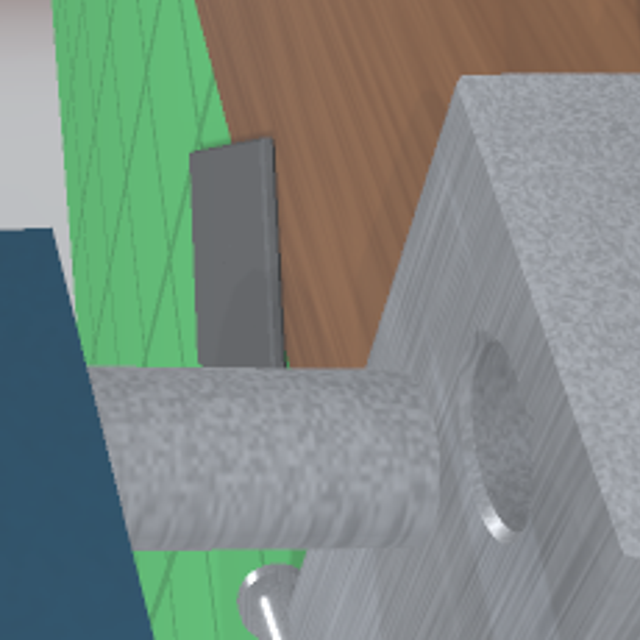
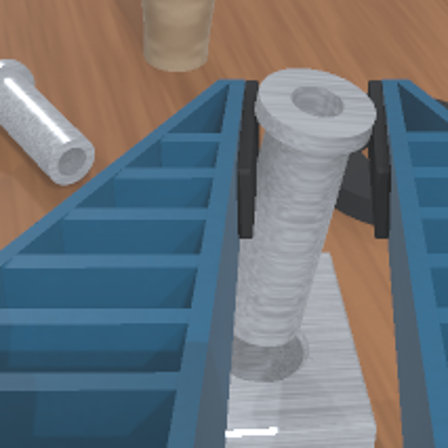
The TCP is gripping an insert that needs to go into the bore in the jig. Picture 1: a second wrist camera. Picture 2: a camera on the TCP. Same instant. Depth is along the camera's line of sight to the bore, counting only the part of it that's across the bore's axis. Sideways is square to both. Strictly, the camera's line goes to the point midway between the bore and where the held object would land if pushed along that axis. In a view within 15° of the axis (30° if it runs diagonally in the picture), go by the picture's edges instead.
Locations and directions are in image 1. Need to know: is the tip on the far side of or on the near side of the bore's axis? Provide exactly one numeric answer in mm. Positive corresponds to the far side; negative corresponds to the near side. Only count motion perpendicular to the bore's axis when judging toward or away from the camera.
0
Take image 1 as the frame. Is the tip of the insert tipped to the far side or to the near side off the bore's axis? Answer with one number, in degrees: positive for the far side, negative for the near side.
8
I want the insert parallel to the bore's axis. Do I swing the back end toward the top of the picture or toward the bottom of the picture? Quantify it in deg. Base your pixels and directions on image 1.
down, 1°
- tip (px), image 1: [402, 457]
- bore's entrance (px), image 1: [493, 434]
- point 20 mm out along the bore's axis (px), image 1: [115, 443]
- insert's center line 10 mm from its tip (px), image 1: [219, 456]
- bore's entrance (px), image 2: [261, 346]
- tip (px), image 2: [261, 316]
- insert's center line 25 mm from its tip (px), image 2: [312, 122]
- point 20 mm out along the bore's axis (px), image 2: [274, 193]
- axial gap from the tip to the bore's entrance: 5 mm
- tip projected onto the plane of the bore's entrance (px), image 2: [257, 352]
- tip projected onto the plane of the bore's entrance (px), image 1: [495, 454]
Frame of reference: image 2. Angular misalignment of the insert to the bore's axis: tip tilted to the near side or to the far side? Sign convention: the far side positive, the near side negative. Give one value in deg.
1
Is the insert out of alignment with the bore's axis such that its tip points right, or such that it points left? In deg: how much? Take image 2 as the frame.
left, 8°
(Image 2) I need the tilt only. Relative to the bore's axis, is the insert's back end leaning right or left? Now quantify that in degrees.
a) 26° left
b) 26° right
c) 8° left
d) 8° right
d
